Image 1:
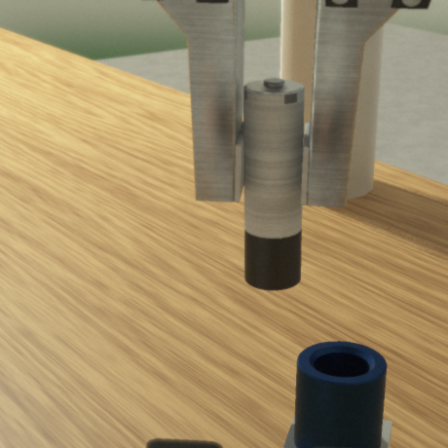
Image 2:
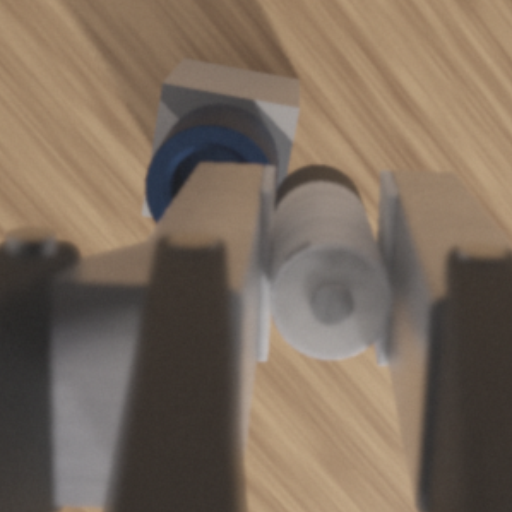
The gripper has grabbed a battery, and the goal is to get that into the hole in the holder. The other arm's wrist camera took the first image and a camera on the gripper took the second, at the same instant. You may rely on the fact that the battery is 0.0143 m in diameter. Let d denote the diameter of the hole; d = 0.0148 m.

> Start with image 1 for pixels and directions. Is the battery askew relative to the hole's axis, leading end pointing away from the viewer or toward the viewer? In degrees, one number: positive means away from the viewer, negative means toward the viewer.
+1.3
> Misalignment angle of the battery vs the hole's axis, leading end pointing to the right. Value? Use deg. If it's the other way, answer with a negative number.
+1.0
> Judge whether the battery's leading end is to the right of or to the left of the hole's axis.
Left
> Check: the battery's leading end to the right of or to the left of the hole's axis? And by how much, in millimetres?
Left, 18.8 mm
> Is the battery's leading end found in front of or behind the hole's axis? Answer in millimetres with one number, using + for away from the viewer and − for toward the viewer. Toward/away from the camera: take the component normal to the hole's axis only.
-3.5
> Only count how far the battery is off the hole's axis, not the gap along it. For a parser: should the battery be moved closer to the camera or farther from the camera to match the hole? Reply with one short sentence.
It should be moved farther from the camera.
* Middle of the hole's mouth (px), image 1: (341,361)
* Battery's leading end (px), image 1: (272,279)
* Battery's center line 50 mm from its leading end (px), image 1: (273,85)
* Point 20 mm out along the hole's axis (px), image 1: (345,292)
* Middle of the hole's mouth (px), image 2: (210,190)
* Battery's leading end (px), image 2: (317,207)
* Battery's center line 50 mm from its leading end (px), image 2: (331,302)
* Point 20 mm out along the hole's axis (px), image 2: (201,218)
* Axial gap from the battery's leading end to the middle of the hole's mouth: 24.4 mm
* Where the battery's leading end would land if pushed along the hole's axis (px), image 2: (315,175)
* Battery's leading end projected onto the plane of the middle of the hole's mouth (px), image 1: (270,364)
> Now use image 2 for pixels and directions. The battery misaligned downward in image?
No
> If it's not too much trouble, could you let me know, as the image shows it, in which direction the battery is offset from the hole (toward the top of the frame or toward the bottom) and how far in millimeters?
Toward the top of the frame, 2.8 mm
